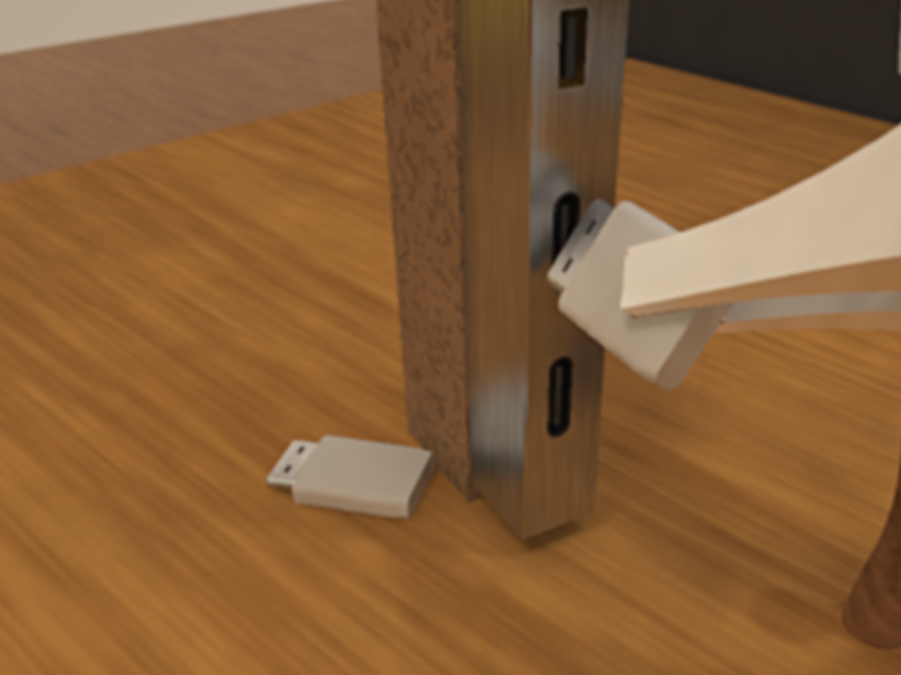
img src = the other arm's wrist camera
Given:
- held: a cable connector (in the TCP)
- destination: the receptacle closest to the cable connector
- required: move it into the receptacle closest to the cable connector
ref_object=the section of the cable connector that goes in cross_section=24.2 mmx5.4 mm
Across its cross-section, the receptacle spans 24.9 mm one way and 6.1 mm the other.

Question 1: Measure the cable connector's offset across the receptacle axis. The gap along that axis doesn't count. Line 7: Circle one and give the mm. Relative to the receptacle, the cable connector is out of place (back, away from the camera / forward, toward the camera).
Forward, toward the camera, 1.1 mm
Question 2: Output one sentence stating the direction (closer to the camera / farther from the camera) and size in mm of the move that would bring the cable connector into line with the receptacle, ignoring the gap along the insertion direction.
Move it 1.1 mm farther from the camera.
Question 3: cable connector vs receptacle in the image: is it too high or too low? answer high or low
high
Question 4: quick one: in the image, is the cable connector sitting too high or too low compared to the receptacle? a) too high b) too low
a
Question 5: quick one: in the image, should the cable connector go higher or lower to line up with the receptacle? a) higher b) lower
b
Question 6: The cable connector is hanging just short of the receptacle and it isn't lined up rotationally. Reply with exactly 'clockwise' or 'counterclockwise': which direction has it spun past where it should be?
clockwise
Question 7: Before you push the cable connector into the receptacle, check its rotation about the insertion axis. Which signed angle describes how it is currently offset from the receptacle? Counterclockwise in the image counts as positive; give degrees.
-36°
